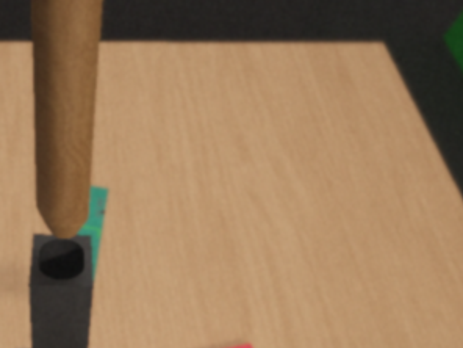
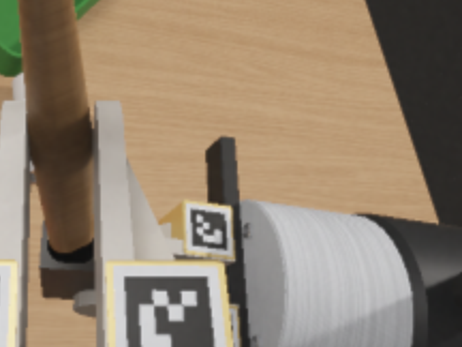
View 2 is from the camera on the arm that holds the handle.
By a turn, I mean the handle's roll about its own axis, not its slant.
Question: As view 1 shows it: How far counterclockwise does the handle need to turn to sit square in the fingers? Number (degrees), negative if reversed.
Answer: -24
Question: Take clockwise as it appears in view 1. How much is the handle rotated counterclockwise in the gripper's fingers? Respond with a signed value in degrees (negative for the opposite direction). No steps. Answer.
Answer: +24
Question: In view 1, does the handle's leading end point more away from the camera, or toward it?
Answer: away
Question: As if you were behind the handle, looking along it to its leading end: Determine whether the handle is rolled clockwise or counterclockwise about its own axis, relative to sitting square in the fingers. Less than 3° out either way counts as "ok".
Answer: counterclockwise
